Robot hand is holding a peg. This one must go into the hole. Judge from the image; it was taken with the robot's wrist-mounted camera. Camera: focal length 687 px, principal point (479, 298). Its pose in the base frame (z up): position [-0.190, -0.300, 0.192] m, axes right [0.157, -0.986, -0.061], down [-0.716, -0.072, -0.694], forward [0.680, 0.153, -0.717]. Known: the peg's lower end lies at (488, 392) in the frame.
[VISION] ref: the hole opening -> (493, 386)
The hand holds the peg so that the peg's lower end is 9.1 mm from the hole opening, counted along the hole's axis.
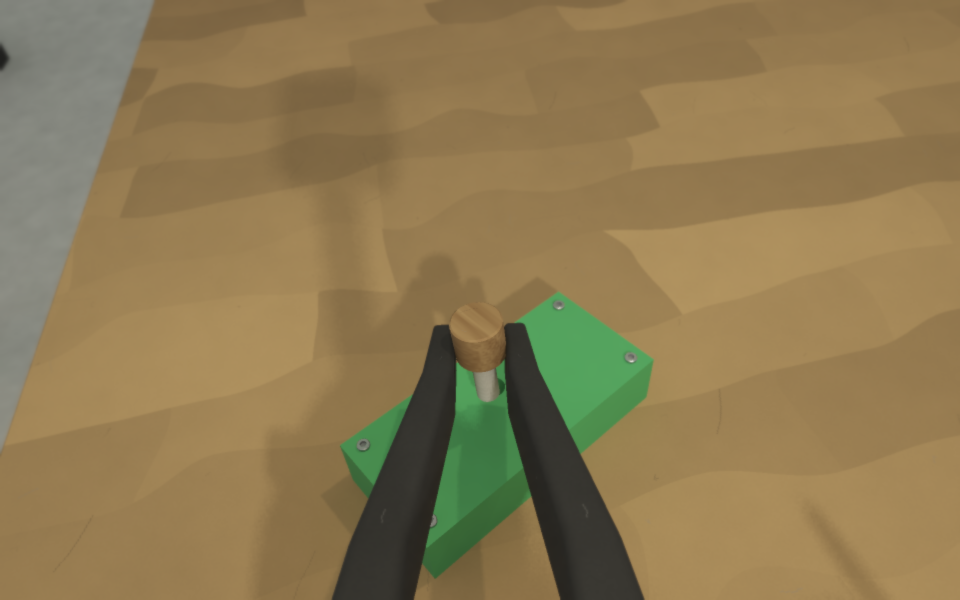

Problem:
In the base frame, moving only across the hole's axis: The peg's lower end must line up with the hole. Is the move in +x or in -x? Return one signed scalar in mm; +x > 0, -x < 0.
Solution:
9
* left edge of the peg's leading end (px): (476, 393)

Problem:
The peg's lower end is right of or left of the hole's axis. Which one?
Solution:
left

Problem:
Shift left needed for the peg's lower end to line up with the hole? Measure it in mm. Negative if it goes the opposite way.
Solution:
-2
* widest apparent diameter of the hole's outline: 23 px
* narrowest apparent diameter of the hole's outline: 19 px

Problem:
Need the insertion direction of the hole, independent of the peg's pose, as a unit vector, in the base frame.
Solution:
[0.00, 0.00, -1.00]

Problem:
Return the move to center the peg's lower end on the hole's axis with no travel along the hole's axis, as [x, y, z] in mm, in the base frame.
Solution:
[9.0, 0.1, 0.0]
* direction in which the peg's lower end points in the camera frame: [0.11, 0.69, 0.71]
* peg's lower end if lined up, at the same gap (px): (492, 369)
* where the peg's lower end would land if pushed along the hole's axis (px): (489, 409)

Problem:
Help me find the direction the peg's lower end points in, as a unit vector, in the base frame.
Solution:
[0.01, -0.05, -1.00]

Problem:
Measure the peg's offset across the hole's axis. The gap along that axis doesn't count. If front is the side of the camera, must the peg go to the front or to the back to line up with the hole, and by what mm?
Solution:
To the back, 9 mm.

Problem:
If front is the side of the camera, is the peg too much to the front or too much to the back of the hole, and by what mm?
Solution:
Too much to the front, 9 mm.

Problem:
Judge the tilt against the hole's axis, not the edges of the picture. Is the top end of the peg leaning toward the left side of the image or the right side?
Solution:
Left side
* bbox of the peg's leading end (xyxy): [476, 383, 499, 401]
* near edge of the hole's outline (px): (494, 396)
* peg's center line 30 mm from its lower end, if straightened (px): (482, 329)
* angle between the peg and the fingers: 72°
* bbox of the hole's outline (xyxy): [481, 377, 505, 396]
